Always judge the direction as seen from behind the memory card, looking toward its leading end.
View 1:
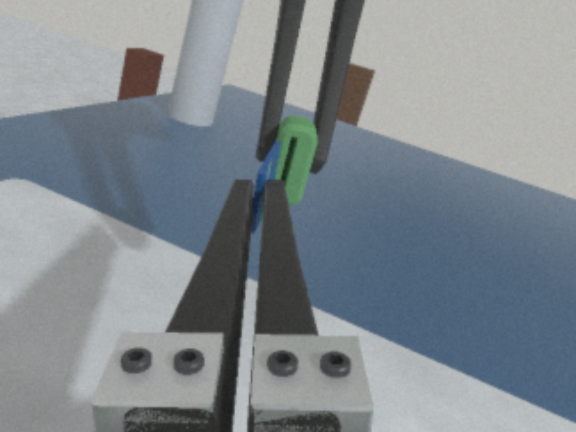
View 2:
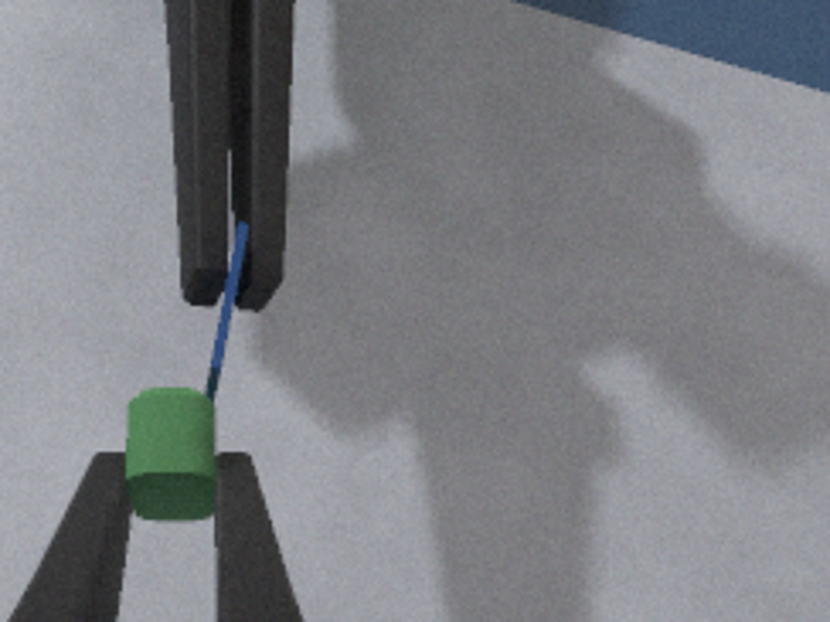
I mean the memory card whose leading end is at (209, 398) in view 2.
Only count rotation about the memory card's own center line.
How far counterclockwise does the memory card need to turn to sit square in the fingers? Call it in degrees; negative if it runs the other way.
8

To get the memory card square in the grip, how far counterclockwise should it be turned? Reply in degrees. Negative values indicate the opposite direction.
8

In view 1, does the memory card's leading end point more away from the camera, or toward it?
away
